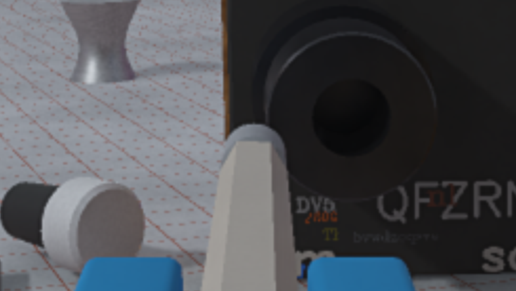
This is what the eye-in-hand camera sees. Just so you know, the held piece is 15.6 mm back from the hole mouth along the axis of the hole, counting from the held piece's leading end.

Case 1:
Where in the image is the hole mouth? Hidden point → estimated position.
[351, 118]
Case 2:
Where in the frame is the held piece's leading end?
[254, 154]
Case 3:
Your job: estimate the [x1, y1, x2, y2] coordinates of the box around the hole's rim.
[312, 78, 390, 156]
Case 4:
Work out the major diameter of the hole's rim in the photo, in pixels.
79 px
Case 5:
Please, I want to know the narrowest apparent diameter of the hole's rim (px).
77 px
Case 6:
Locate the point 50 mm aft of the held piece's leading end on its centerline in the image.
[251, 222]
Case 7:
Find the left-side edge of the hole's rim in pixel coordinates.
[312, 118]
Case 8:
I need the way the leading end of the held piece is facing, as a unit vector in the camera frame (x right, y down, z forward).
[0.01, -0.17, 0.99]
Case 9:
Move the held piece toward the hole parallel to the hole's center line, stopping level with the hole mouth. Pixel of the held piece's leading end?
[253, 135]
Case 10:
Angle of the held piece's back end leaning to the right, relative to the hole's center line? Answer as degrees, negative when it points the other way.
-0.6
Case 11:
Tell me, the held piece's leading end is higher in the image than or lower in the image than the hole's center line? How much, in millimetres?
Lower, 3 mm
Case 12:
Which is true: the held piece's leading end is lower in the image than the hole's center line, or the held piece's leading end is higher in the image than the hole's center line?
Lower
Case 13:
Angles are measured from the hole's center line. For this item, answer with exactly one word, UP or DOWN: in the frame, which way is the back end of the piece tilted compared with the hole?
UP
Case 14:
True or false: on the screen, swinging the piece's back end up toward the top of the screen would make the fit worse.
True
